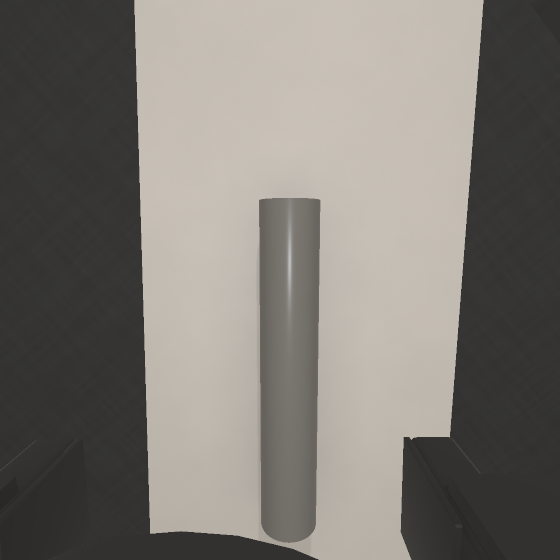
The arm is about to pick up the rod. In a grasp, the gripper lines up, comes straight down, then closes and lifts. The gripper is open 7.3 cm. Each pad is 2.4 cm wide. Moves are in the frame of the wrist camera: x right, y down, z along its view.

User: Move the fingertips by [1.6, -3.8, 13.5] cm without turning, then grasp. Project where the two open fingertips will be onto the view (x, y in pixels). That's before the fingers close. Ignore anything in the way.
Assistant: [230, 297] and [355, 296]

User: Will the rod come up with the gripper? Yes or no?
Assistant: No
